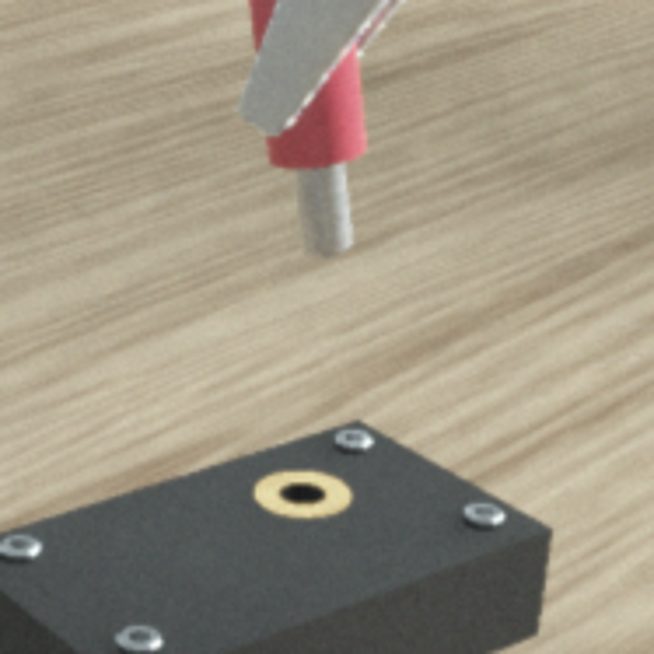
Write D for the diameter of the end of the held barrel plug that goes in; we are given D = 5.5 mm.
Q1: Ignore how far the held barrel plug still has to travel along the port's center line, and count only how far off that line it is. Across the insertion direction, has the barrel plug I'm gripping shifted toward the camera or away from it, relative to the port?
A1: It has shifted away from the camera.
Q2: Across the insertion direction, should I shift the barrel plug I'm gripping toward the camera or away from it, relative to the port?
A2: I should shift it toward the camera.
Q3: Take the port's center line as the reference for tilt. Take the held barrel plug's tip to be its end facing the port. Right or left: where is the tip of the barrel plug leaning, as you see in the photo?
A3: right
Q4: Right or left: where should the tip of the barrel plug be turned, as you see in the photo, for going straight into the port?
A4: left
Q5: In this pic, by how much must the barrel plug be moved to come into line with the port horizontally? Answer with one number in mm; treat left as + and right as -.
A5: +1.2 mm
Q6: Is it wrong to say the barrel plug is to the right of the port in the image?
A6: No
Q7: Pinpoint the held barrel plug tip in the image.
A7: x=328, y=252
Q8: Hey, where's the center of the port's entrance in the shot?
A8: x=302, y=494
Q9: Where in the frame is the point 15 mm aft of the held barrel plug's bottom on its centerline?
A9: x=312, y=116
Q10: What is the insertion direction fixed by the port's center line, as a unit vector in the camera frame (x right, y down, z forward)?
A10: [-0.02, 0.84, 0.54]
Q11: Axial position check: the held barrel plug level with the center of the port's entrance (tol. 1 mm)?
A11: No
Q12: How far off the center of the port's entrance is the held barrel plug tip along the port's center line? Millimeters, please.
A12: 26.4 mm
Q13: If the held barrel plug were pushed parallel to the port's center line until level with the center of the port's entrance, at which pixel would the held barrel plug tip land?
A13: x=314, y=466
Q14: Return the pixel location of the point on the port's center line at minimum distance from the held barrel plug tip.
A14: x=315, y=275
